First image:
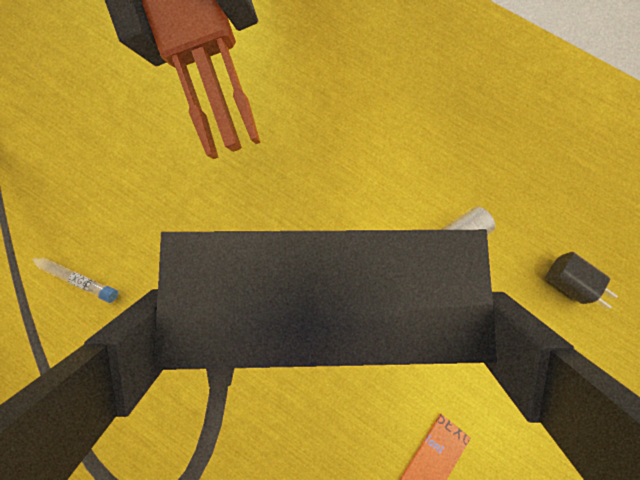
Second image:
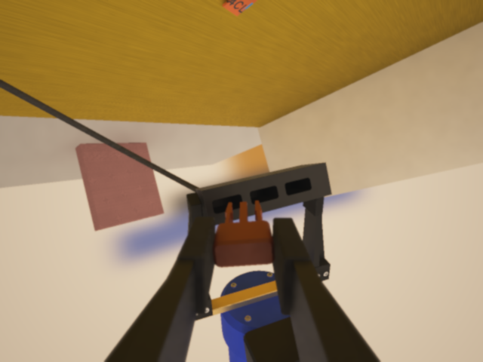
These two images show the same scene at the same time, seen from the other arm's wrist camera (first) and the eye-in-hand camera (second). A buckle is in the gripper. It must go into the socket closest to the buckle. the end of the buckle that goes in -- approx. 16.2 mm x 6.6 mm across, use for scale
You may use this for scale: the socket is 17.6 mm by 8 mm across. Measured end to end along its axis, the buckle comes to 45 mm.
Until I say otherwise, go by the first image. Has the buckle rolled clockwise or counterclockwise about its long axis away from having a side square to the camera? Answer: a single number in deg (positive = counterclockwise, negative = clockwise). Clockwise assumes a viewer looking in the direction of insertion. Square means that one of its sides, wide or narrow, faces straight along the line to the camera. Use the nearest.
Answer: -11
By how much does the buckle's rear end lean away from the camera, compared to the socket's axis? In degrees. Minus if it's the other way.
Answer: -6
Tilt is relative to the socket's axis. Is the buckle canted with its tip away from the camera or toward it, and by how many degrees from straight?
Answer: Tip away from the camera, 6°
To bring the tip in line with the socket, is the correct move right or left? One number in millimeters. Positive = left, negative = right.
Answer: +2.2
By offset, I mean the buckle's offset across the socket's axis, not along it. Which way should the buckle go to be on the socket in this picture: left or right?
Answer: left
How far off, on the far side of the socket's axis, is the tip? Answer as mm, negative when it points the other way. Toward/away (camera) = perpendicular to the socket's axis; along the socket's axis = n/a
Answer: -0.8
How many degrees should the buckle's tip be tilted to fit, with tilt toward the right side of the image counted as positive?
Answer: -20°
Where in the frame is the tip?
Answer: [234, 148]
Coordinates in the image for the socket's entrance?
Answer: [223, 237]
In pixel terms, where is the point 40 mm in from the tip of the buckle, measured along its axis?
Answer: [185, 10]
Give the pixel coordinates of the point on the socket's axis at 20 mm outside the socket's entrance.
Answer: [225, 166]
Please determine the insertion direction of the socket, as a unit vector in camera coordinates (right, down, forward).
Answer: [0.01, 0.99, -0.15]
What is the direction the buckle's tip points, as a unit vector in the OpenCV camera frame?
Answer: [0.32, 0.95, 0.04]
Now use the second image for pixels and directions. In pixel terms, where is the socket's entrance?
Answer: [227, 204]
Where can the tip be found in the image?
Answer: [244, 207]
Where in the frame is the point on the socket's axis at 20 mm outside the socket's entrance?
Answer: [236, 207]
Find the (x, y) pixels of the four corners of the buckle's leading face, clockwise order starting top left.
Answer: [228, 202], [258, 200], [259, 213], [229, 215]
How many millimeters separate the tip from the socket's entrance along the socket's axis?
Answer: 25.1 mm
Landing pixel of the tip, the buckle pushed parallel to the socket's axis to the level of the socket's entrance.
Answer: [231, 203]
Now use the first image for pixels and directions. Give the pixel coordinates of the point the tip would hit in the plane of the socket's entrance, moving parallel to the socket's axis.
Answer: [232, 237]
